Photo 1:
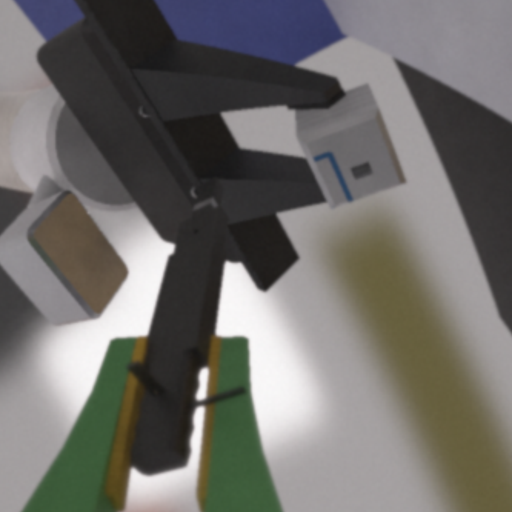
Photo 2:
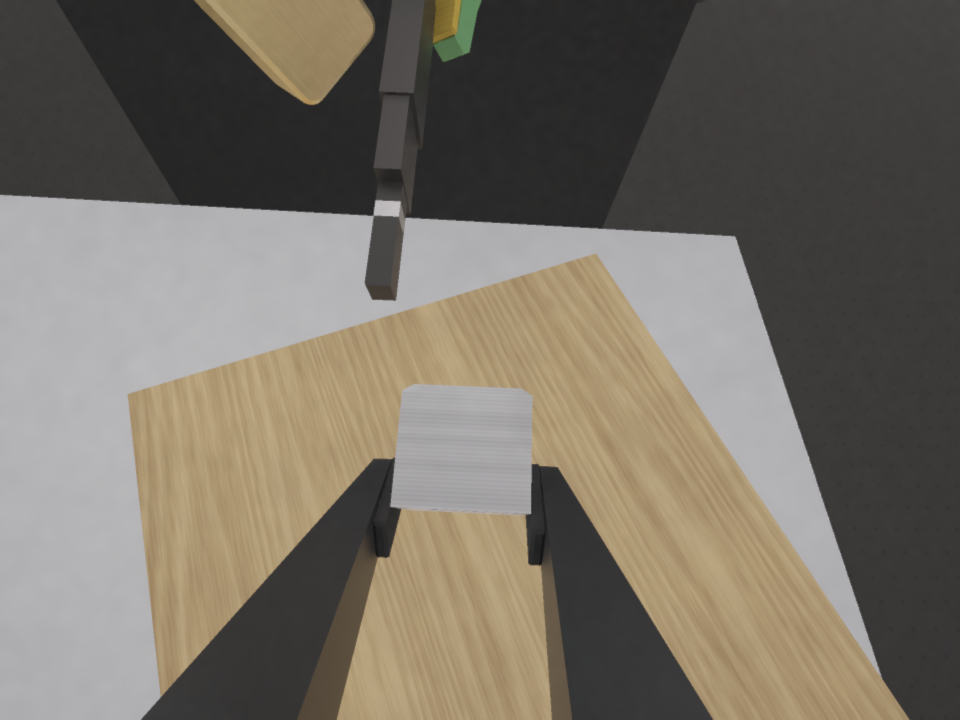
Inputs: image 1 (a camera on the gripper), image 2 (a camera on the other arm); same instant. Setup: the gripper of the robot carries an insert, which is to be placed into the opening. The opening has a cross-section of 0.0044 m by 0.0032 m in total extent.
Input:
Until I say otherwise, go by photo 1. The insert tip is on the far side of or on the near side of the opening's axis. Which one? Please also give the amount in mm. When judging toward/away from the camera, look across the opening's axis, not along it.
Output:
0.5 mm to the far side
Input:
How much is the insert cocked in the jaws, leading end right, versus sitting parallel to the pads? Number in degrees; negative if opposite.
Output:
1
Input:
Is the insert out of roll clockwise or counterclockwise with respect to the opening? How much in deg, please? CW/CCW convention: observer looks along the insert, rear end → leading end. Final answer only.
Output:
1° counterclockwise
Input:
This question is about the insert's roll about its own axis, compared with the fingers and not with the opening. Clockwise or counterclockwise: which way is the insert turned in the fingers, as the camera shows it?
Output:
counterclockwise
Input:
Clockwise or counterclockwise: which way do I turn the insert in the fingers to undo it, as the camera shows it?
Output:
clockwise
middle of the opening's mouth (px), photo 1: [361, 171]
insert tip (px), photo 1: [211, 185]
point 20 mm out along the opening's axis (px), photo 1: [373, 218]
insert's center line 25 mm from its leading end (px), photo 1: [197, 252]
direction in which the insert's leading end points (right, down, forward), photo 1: [0.01, -0.73, 0.68]
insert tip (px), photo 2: [380, 293]
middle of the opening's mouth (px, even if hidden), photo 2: [483, 400]
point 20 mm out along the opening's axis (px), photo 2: [488, 295]
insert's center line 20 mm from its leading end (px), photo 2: [397, 154]
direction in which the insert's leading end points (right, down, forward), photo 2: [-0.05, 0.95, -0.32]
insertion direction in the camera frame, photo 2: [-0.05, 0.95, -0.32]
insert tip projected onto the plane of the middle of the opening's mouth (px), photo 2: [375, 333]
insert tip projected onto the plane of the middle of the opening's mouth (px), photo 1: [214, 174]
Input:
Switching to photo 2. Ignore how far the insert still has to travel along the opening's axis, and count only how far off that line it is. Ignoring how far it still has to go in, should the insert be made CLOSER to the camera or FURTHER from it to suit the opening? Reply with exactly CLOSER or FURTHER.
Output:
FURTHER
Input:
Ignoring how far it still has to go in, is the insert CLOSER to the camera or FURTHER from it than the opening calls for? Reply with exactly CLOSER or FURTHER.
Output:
CLOSER
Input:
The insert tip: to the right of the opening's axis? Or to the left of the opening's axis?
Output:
left
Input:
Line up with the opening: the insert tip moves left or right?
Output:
right
